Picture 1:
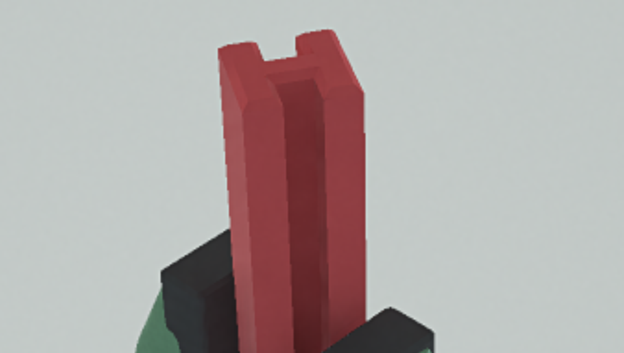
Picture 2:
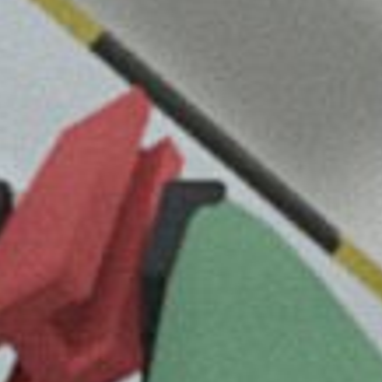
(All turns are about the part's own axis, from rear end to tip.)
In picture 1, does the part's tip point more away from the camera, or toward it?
Toward

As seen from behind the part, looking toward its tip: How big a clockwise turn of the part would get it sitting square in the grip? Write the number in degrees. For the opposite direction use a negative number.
31.8
